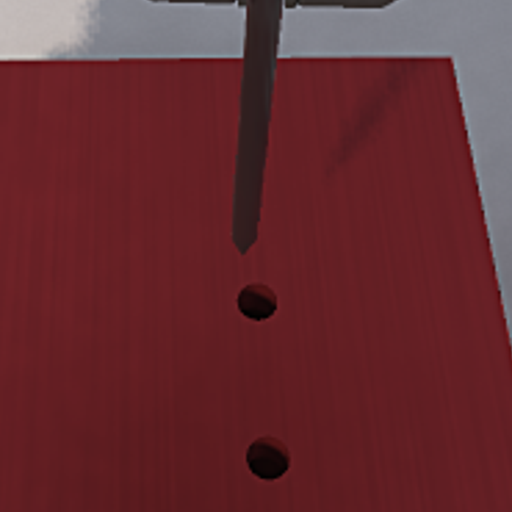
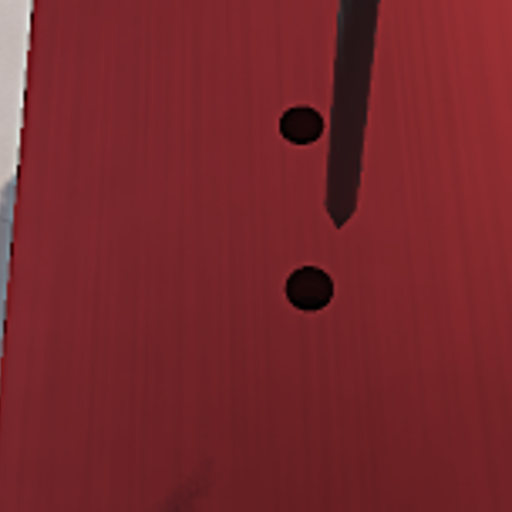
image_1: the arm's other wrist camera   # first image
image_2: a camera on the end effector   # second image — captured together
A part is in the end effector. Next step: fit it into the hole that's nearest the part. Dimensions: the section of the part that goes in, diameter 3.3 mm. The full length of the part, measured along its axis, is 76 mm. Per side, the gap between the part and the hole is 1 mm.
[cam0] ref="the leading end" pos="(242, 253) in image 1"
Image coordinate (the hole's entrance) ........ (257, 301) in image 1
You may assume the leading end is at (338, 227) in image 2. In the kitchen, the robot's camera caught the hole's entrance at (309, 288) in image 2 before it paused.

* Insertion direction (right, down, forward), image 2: [0.00, 0.60, 0.80]
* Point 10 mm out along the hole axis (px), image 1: (263, 266)
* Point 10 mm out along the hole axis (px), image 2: (310, 247)

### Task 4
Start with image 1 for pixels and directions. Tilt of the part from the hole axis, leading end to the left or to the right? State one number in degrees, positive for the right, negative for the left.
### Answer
+1
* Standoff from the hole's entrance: 14 mm
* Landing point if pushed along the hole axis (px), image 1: (235, 303)
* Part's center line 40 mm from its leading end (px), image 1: (259, 58)
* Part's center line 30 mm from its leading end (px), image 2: (353, 60)
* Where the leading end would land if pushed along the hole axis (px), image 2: (335, 286)

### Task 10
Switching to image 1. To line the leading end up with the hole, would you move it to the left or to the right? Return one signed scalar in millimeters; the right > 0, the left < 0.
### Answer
+3

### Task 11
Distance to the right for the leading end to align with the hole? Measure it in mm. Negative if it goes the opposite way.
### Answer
+3
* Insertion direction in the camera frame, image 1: [-0.03, 0.60, 0.80]

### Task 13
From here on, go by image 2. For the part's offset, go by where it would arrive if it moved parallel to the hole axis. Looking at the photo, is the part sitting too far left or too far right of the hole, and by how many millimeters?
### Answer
Too far right, 3 mm
